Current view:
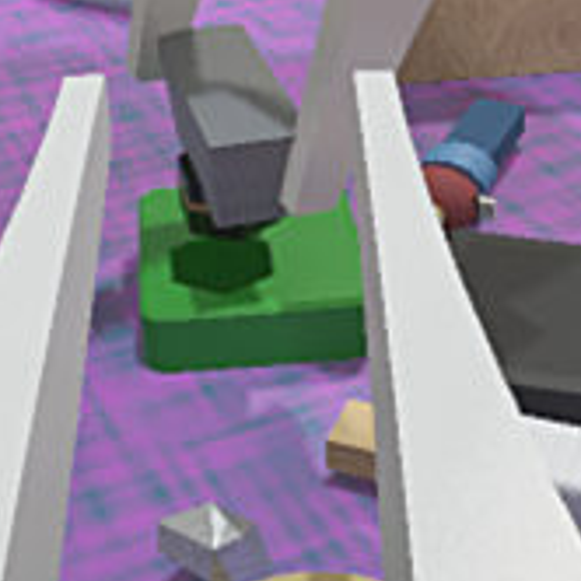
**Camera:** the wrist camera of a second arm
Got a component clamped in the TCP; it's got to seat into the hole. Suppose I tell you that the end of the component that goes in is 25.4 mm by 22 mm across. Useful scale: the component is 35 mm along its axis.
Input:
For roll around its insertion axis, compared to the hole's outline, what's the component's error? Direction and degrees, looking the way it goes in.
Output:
Counterclockwise 10°

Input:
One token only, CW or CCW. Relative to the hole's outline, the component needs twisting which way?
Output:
CW

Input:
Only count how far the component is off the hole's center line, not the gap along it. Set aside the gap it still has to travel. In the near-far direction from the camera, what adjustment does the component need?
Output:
Move it nearer the camera.

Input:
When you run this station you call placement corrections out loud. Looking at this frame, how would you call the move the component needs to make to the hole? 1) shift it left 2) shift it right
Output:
1

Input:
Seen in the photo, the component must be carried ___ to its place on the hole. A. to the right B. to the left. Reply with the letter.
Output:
B

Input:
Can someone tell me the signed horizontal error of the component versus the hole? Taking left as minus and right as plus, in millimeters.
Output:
+2.7 mm
